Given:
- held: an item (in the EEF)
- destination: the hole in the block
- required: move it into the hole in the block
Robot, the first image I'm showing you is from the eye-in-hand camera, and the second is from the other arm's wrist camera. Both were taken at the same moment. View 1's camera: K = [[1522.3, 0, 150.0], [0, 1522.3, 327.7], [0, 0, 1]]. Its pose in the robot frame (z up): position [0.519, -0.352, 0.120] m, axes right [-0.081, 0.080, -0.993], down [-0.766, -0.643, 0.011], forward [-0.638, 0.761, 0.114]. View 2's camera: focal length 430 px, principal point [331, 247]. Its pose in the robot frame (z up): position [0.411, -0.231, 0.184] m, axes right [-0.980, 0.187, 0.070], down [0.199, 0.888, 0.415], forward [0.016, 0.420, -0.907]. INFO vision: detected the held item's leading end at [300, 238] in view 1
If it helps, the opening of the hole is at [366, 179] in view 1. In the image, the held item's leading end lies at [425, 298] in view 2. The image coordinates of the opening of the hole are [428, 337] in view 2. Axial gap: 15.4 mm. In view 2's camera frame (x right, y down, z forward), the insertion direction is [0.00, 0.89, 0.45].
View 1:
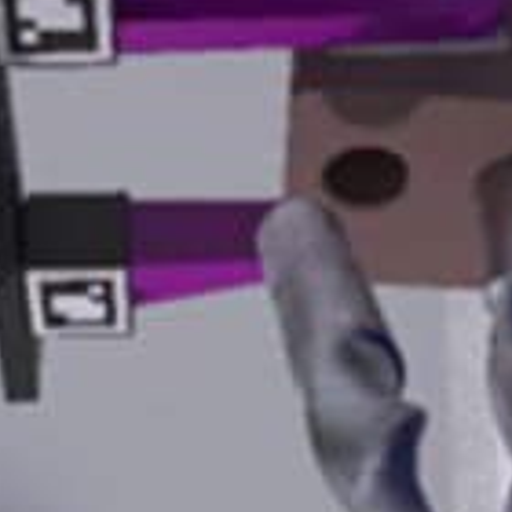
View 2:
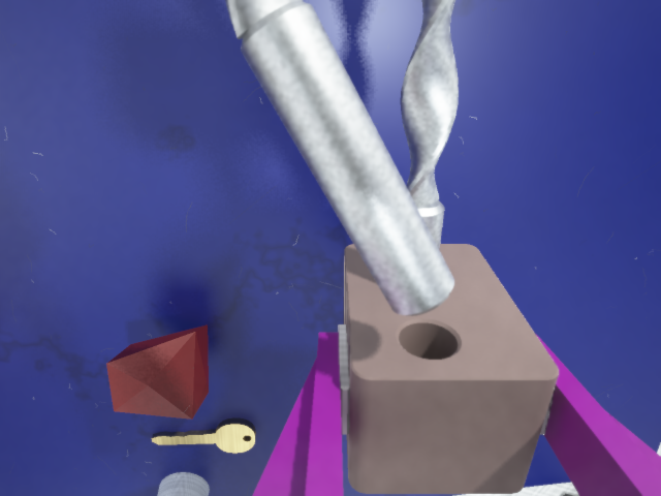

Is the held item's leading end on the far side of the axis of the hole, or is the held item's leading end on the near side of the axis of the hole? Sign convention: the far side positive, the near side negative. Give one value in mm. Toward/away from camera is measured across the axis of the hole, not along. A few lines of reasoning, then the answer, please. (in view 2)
View 2: leading end at [425, 298], hole at [428, 337]
View 1: leading end at [300, 238], hole at [366, 179]
Let g be the gap along the axis, d the offset away from view 2's camera, and s the offset to the right in view 2
s ≈ -1.4 mm
In view 2 it looks 6.4 mm out along the axis: 0.79 g + 0.61 d + 0.01 s = 6.4
In view 1 it looks -8.5 mm across the axis (right is positive): 0.94 d - 0.33 s = -8.5
Solving: g = 15.5 mm, d = -9.5 mm
Answer: -9.5
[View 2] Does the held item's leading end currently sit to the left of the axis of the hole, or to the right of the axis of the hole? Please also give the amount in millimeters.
1.4 mm left
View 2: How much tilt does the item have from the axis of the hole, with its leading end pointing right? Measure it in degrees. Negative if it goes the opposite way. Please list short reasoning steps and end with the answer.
Leading end at [425, 298]
30 mm back along its center line: [337, 139]
If it were straight, that would be at [446, 114]
The difference has a component of 106.7 px left
At about 6.97 px/mm, that's 106.7 / 6.97 = 15.3 mm
Its tail end leans asin(15.3 / 30) = 31° that way, so its leading end points right
Answer: +31
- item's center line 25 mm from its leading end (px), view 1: [323, 303]
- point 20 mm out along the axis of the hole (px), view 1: [365, 288]
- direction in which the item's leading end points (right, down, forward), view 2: [0.50, 0.82, 0.28]
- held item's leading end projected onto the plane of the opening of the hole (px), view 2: [416, 368]
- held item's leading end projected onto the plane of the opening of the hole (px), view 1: [304, 156]
